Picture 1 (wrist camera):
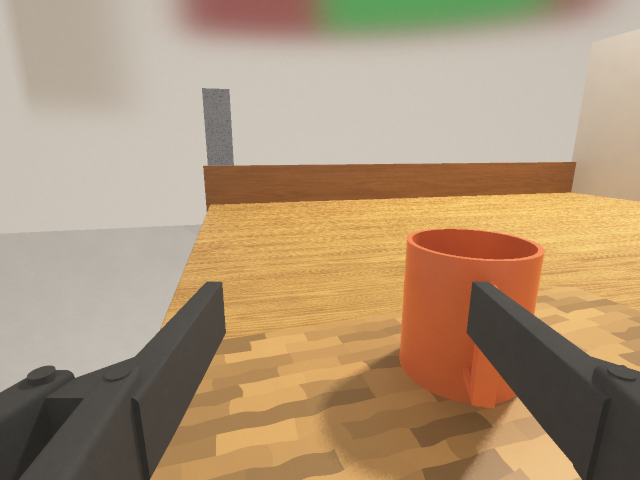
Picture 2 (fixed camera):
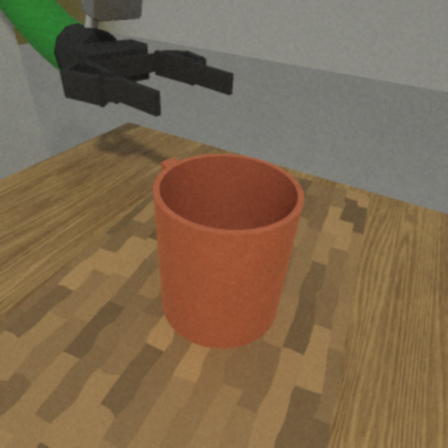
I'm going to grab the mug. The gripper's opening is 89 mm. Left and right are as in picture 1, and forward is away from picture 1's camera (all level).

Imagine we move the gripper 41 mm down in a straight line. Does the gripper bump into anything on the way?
No.
